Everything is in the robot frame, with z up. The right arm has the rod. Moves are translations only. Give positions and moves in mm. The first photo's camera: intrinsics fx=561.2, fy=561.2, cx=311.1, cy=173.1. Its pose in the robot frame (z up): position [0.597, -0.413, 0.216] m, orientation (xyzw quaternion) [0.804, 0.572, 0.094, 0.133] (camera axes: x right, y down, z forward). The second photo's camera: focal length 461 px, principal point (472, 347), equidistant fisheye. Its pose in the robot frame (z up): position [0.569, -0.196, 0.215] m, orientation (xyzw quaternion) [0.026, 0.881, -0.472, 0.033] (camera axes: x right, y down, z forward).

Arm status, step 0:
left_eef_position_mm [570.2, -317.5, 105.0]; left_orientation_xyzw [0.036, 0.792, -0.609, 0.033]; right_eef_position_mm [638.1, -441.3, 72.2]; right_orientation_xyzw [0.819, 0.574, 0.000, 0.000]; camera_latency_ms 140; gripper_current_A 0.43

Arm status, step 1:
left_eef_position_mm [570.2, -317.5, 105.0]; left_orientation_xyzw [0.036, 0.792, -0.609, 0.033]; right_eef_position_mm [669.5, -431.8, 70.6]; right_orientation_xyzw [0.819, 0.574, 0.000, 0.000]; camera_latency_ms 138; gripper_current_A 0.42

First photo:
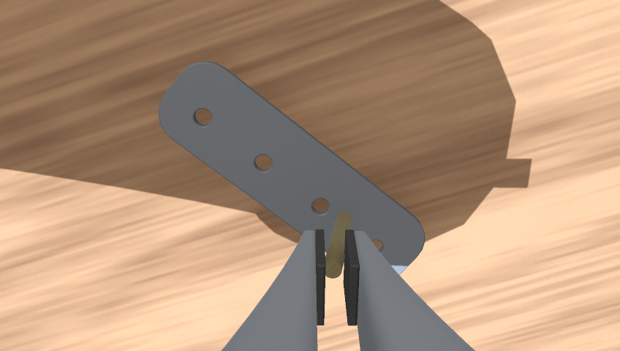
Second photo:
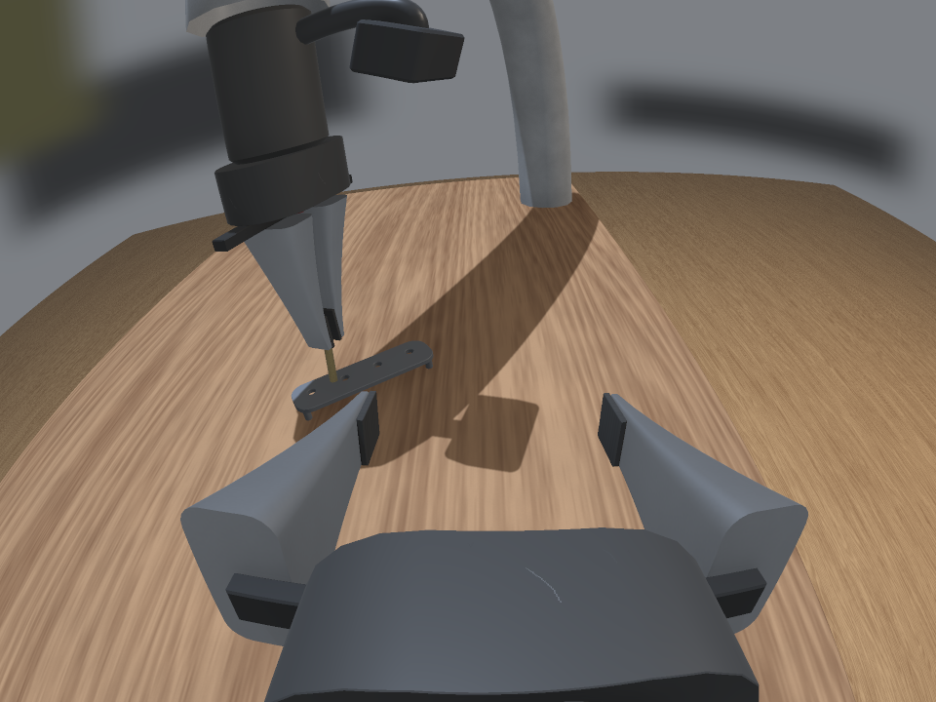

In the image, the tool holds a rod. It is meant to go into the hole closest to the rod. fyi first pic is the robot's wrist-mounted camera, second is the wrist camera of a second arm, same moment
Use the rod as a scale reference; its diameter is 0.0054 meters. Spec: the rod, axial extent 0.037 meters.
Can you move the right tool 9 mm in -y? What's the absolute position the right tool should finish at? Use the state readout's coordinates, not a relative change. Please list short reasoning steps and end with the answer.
Now at [669.5, -431.8, 70.6]
Move by [0.0, -9.0, 0.0]
x: 669.5 + 0.0 = 669.5
y: -431.8 - 9.0 = -440.8
z: 70.6 + 0.0 = 70.6
So: [669.5, -440.8, 70.6]
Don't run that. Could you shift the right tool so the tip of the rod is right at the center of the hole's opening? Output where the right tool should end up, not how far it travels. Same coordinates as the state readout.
[664.2, -438.4, 67.4]
